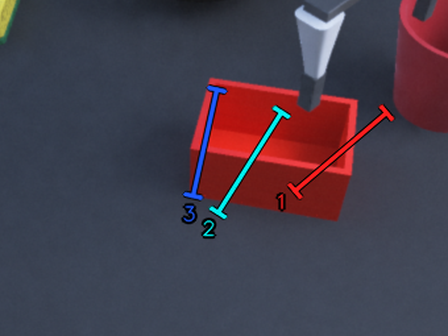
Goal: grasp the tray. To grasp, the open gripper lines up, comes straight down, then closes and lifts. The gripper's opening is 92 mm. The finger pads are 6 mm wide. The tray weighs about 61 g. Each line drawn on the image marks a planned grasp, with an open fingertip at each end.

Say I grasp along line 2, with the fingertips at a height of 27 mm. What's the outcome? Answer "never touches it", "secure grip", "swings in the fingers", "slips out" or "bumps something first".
bumps something first
